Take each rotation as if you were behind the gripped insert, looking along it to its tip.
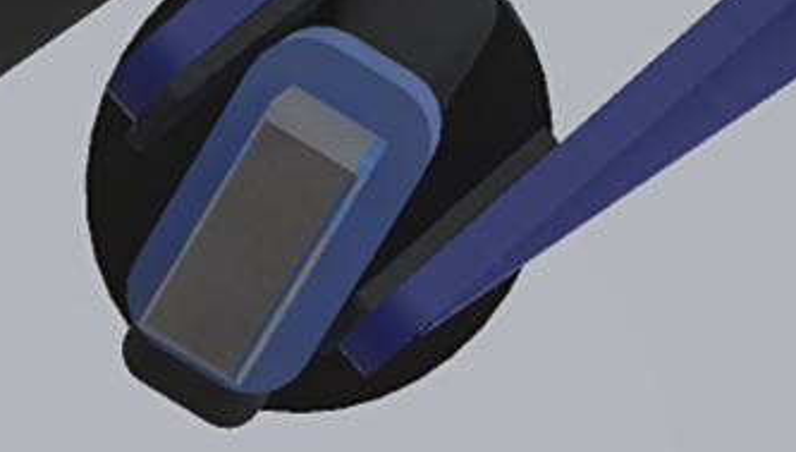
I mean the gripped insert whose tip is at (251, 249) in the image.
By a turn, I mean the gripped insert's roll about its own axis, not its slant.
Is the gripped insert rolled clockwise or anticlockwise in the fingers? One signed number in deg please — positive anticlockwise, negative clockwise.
-16
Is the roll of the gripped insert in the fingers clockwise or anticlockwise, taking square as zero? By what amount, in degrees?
clockwise, 16°
